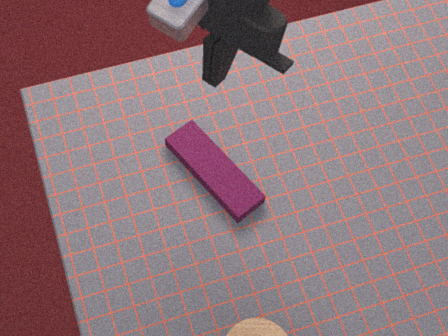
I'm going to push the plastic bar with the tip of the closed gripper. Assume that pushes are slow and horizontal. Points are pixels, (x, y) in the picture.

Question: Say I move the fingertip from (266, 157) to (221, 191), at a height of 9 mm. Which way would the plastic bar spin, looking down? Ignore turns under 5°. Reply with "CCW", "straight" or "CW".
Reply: CW
